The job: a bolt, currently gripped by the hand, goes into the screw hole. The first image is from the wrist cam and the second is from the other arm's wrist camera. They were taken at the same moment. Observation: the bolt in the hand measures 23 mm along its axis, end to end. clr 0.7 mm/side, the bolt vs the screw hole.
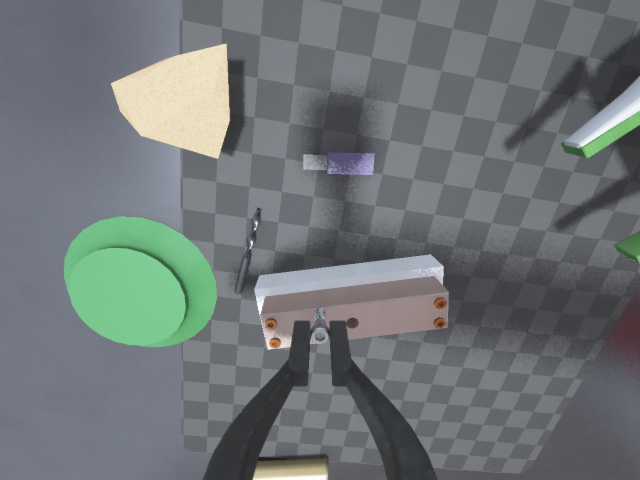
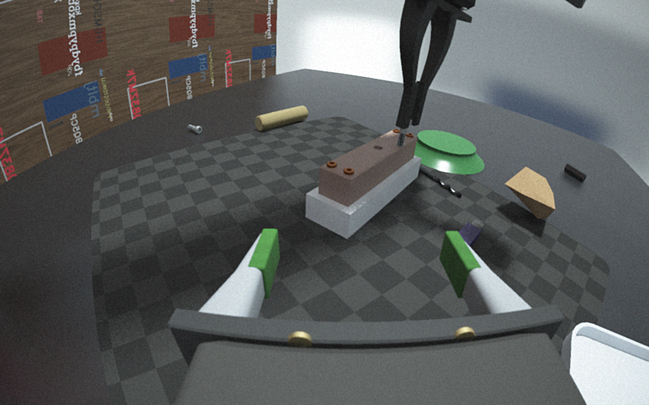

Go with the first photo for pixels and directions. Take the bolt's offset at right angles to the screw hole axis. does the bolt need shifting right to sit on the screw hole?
yes

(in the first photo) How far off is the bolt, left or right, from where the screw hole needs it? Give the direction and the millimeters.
17.1 mm left

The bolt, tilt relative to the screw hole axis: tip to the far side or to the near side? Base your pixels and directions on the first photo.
Far side

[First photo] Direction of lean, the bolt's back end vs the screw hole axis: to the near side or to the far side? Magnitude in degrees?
Near side, 4°

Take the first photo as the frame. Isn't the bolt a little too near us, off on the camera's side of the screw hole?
Yes

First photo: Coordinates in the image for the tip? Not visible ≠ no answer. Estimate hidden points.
[319, 312]

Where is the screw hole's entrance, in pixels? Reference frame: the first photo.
[352, 323]

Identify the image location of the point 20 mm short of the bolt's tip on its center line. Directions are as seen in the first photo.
[319, 333]

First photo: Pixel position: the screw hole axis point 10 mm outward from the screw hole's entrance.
[355, 334]

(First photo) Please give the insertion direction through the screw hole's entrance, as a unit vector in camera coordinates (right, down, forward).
[-0.04, -0.33, 0.94]

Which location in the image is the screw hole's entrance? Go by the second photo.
[378, 147]

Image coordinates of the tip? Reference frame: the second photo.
[399, 145]

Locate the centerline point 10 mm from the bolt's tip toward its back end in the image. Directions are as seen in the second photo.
[402, 133]

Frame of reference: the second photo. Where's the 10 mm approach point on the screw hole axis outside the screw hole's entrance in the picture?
[379, 135]

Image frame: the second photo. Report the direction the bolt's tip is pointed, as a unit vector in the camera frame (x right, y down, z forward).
[-0.12, 0.82, 0.56]

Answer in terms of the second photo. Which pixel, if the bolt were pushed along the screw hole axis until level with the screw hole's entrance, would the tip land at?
[399, 145]

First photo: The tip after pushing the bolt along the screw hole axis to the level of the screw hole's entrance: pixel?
[319, 311]

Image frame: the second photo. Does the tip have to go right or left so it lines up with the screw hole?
Left
